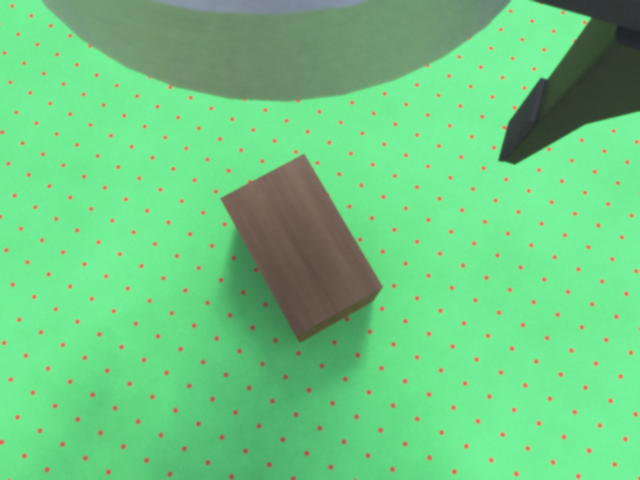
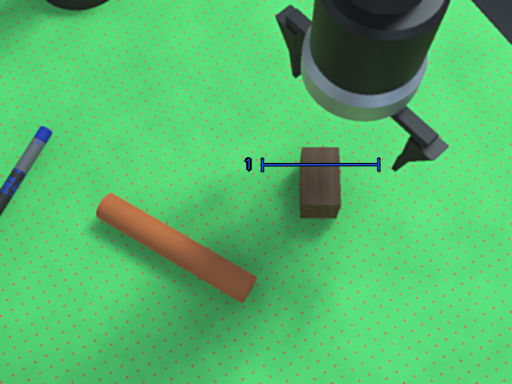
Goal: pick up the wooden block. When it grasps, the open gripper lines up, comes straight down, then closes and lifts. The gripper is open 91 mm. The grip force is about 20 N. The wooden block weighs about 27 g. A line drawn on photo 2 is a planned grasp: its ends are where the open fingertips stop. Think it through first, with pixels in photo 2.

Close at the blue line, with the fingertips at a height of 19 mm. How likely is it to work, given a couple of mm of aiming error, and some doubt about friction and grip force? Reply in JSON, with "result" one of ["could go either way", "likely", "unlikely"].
Open fingertips: (262, 164) and (378, 164)
Way in: clear.
The fingers overlap it by 14 mm from their tips.
Width at the pads: 28 mm
Once gripped, the pads press on it head-on.
Weight: about 27 g
Center of mass: (319, 183), 15 mm horizontally from the middle of where it's gripped
The pads can hold that.
Answer: {"result": "likely"}
